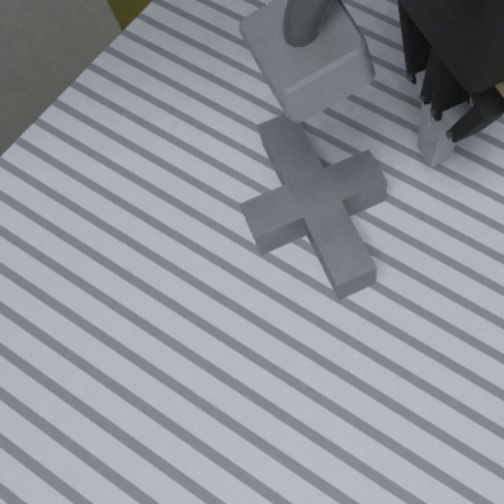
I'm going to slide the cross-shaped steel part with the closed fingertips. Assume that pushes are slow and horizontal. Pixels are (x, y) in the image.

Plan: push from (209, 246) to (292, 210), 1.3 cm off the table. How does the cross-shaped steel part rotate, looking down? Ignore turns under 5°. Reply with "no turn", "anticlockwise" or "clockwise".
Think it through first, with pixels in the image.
In the image, it goes mostly right.
The center of mass is at (315, 202).
The push's line passes through the center of mass.
Pushing right, through the center of mass, slides it with almost no turn.
Answer: no turn
